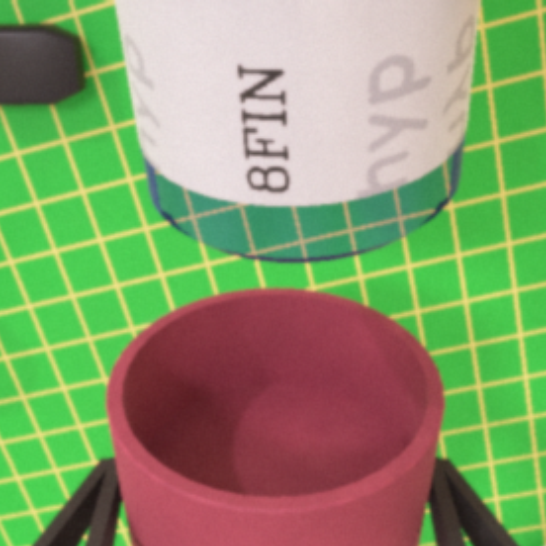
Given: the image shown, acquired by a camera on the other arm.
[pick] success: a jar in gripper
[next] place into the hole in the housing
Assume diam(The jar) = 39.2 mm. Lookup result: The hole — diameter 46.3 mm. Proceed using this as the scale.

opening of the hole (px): (275,384)
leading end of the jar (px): (303,184)
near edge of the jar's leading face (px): (304,262)
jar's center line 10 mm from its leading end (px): (300,107)
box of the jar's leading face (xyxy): [166, 119, 442, 262]
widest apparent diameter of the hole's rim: 306 px
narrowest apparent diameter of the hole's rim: 201 px
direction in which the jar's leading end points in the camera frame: [0.06, 0.68, 0.73]
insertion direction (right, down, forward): [0.00, 0.69, 0.73]
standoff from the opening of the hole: 32 mm
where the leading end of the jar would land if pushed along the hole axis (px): (298,375)
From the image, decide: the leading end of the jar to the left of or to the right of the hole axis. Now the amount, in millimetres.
4 mm right
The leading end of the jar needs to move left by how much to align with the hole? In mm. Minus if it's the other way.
4
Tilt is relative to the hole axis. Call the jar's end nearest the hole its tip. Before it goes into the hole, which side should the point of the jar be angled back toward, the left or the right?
It should be angled back toward the left.
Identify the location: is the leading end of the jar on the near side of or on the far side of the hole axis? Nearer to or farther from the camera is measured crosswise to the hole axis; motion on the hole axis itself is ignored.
far side
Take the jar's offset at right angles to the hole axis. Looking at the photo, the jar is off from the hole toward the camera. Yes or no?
No
